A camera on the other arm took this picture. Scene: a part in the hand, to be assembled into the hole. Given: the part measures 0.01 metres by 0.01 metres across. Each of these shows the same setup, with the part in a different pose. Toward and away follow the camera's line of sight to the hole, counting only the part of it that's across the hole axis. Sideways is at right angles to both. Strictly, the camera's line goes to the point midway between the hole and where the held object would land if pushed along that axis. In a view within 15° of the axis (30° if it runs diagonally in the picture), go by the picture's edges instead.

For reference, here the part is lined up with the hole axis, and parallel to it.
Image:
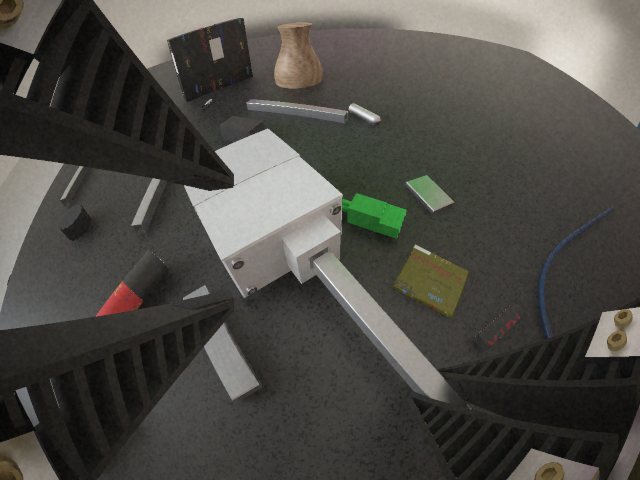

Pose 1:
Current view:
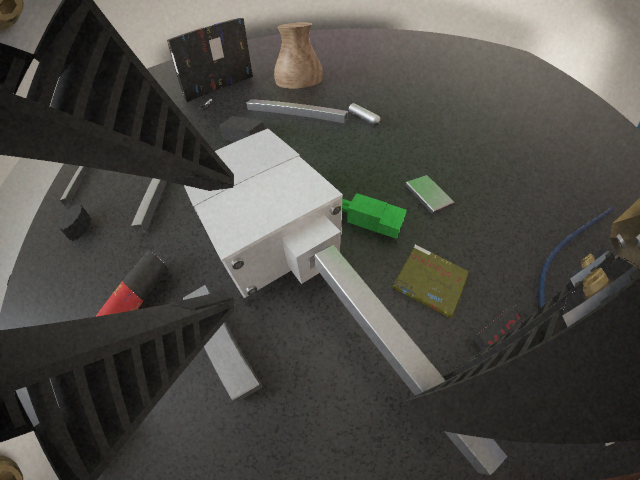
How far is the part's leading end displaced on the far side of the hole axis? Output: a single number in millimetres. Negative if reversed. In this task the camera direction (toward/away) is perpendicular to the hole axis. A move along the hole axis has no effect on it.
-6.0
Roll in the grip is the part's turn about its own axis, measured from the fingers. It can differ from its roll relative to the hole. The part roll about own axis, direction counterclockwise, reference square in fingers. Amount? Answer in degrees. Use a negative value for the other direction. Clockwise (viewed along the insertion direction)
27.5
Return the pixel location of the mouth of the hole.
(320, 259)
